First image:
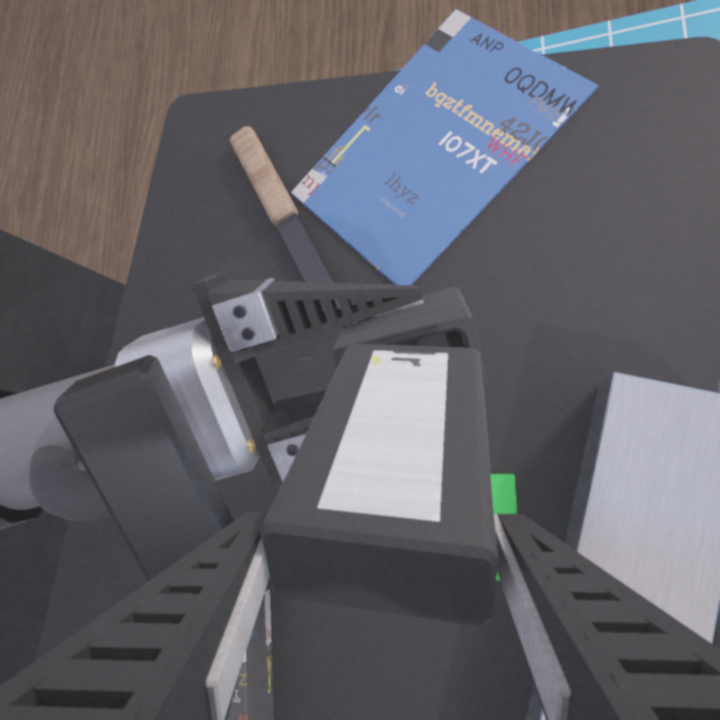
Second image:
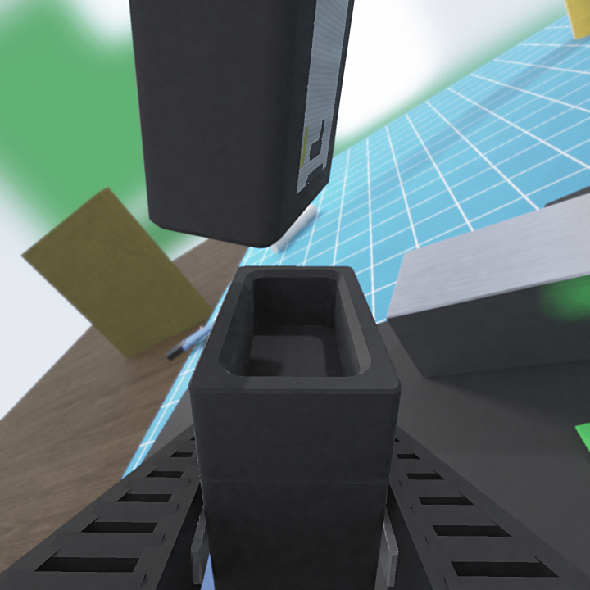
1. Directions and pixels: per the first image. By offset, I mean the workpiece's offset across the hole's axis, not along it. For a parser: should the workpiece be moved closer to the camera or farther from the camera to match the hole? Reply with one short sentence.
It should be moved farther from the camera.

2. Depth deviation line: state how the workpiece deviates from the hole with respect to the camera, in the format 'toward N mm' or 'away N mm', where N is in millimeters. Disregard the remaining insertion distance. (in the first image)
toward 6 mm

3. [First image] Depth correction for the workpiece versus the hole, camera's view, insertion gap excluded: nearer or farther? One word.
farther

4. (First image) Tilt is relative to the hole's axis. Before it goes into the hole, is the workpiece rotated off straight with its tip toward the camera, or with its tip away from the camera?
It's rotated with its tip toward the camera.

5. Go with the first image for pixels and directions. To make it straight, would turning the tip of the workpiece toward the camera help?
No

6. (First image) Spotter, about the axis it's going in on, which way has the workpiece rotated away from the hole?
Clockwise

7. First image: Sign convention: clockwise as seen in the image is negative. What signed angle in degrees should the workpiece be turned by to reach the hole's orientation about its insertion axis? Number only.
15

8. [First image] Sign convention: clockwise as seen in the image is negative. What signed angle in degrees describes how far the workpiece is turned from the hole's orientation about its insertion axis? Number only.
-15

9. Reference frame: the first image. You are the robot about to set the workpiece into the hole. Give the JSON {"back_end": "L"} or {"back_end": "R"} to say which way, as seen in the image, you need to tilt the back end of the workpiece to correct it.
{"back_end": "R"}

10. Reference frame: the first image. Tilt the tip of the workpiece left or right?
Left

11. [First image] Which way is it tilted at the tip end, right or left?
right
